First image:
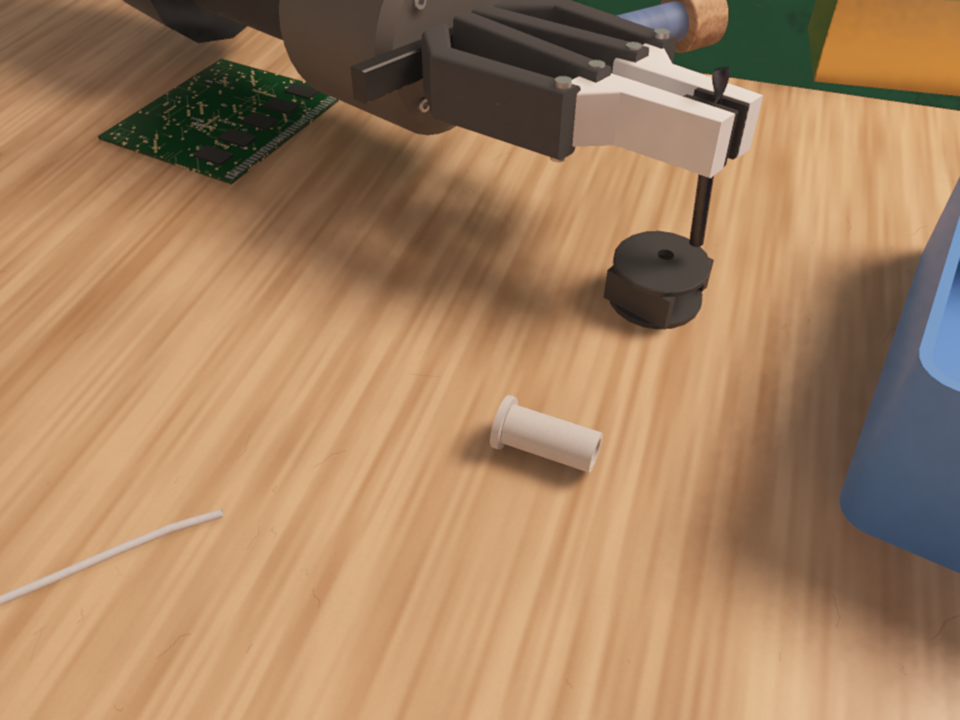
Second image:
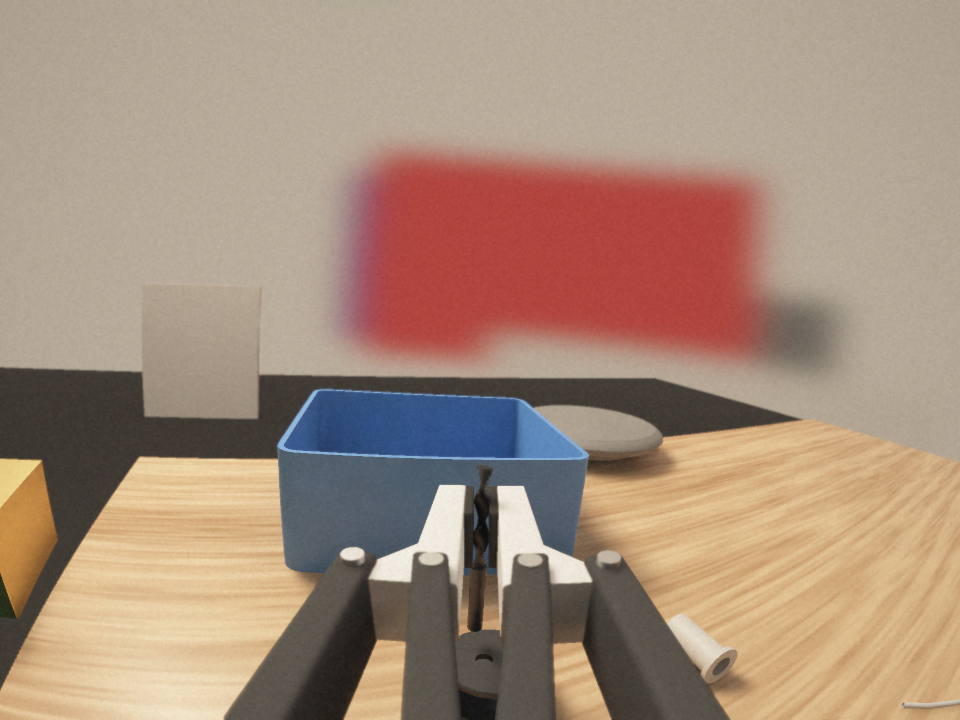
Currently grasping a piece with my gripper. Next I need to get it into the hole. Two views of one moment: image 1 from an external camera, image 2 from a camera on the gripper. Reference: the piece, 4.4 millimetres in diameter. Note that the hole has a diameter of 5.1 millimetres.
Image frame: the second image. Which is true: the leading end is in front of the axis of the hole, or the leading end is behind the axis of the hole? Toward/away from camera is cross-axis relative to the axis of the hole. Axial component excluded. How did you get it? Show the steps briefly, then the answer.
The second image: leading end at [474, 627], hole at [484, 659]
The first image: leading end at [696, 243], hole at [665, 254]
Let g be the gap along the axis, d the offset away from the second image's camera, and s the offset to the right in the second image
s ≈ -3.8 mm
In the second image it looks 9.3 mm out along the axis: 0.73 g + 0.68 d + 0.01 s = 9.3
In the first image it looks 4.6 mm out along the axis: 0.79 g - 0.3 d - 0.54 s = 4.6
Solving: g = 6.0 mm, d = 7.3 mm
Final answer: Behind
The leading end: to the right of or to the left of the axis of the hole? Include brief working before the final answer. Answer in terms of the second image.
Leading end at [474, 627], hole at [484, 659]
Gap along the axis ≈ 6.1 mm
Pushed straight in, it lands at [473, 642]
Its miss has a component of 12.9 px to the left
Scale that way ≈ 3.43 px/mm
Offset = 12.9 / 3.43 = 3.8 mm
Final answer: Left
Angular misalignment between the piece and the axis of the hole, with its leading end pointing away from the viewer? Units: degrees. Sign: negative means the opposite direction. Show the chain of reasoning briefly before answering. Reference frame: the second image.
Leading end at [474, 627]
50 mm back along its center line: [484, 480]
If it were straight, that would be at [489, 473]
The difference has a component of 6.5 px toward the viewer
At about 1.45 px/mm, that's 6.5 / 1.45 = 4.5 mm
Its upper end leans asin(4.5 / 50) = 5° that way, so its leading end points away from the viewer
Final answer: 5
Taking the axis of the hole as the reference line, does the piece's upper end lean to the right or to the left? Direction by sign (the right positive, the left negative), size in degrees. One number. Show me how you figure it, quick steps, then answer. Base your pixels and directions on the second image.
Leading end at [474, 627]
50 mm back along its center line: [484, 480]
If it were straight, that would be at [489, 473]
The difference has a component of 4.9 px to the left
At about 4.03 px/mm, that's 4.9 / 4.03 = 1.2 mm
Its upper end leans asin(1.2 / 50) = 1° that way, so its leading end points to the right
Final answer: -1
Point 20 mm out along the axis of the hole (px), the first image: [676, 200]
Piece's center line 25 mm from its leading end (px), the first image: [707, 168]
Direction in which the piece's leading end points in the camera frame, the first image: [0.05, 0.75, 0.66]
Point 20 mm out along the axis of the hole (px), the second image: [490, 606]
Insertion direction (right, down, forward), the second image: [-0.08, 0.99, 0.13]
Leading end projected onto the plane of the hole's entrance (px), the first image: [692, 259]
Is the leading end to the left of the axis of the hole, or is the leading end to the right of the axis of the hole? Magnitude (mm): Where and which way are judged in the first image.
8.1 mm right
